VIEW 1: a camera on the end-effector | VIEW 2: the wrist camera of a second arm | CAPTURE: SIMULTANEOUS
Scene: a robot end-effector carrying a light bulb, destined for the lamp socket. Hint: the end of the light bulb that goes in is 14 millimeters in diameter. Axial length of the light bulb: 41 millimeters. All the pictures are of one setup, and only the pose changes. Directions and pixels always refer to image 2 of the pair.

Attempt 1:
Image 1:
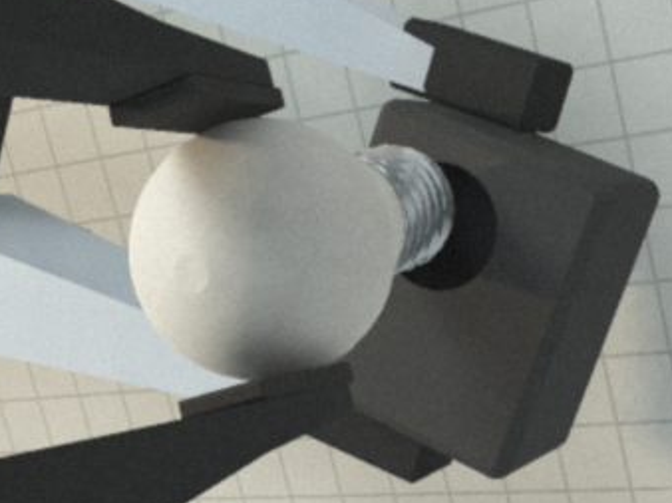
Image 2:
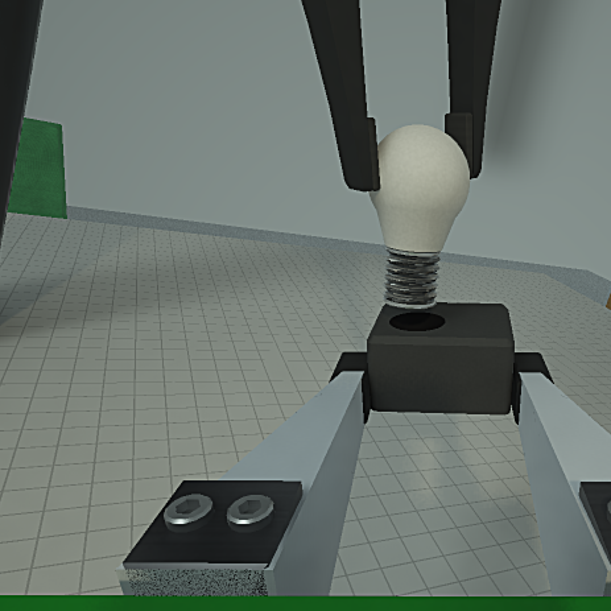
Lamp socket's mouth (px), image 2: [417, 321]

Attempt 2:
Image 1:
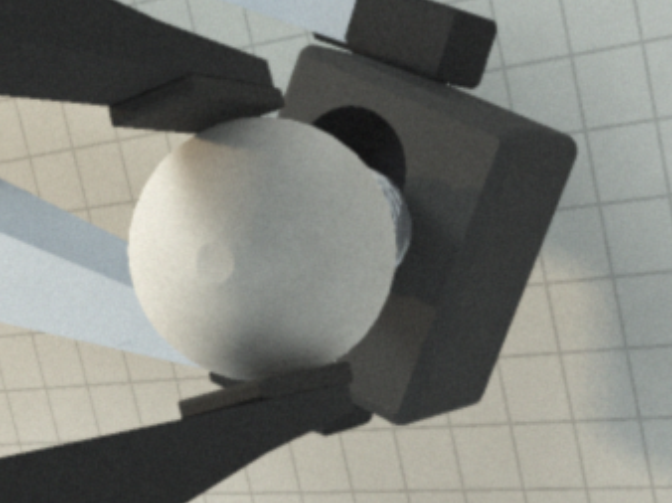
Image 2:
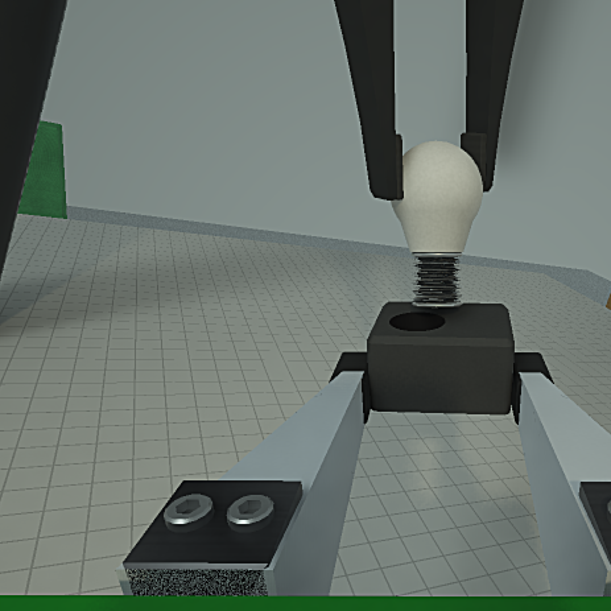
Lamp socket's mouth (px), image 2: [417, 321]

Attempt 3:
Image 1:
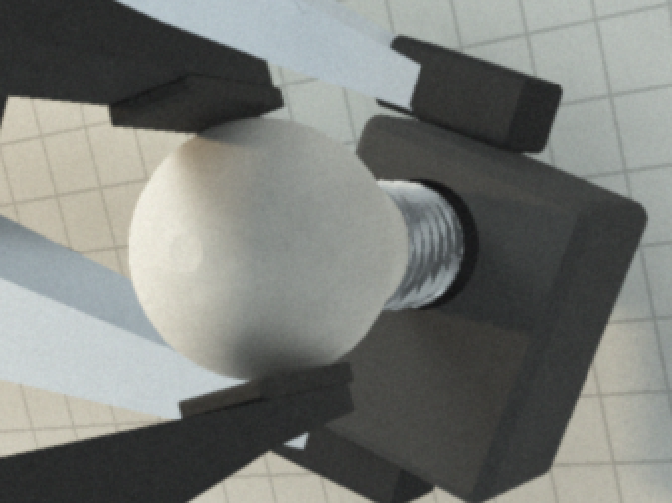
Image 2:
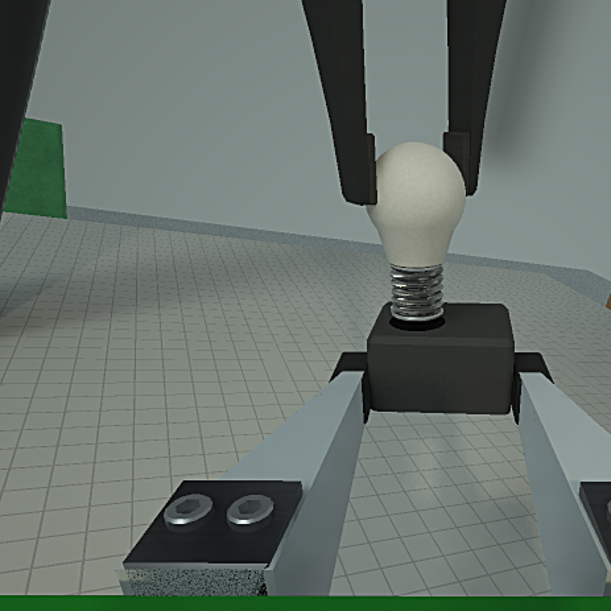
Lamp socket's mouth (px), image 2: [417, 321]

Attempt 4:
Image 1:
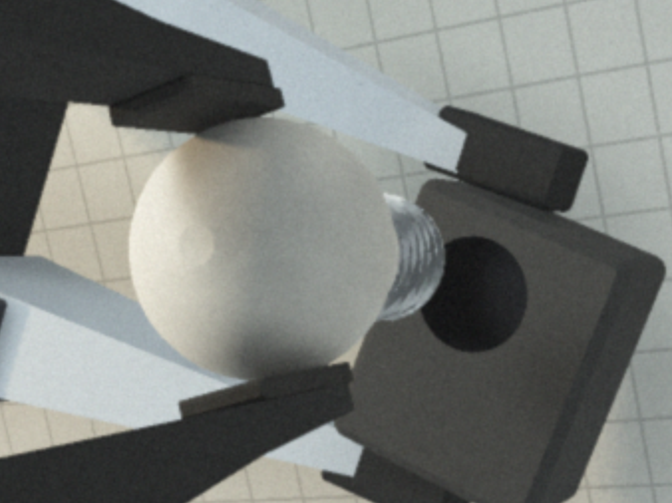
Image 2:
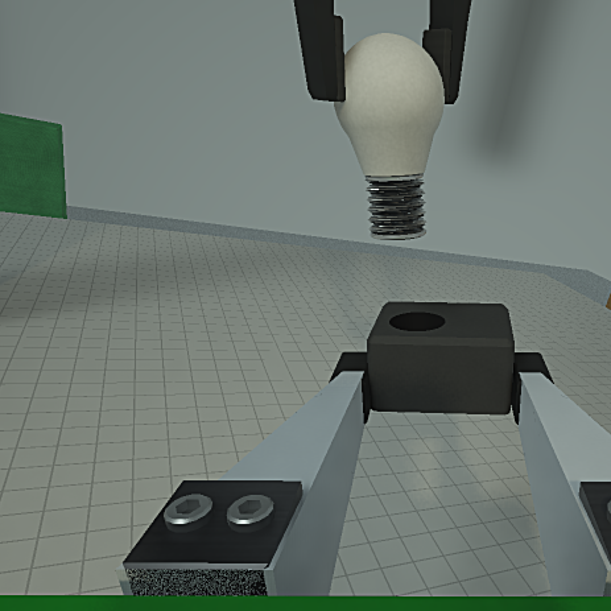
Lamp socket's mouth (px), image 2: [417, 321]

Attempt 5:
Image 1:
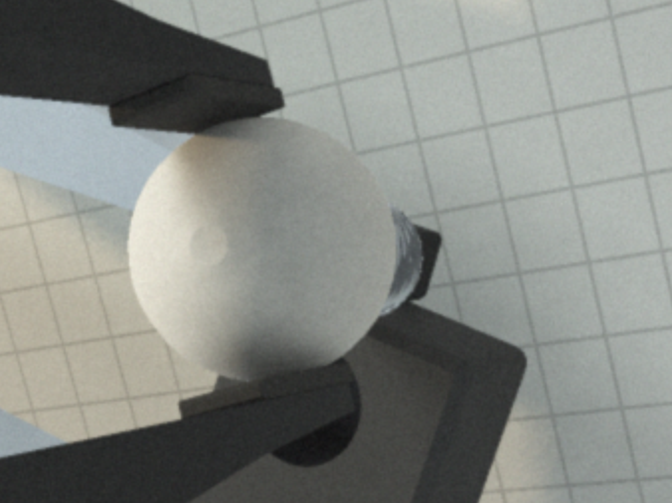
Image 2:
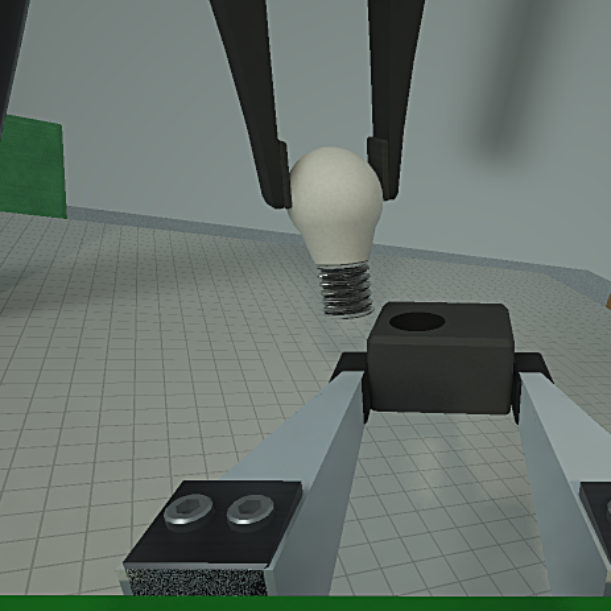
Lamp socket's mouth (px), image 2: [417, 321]
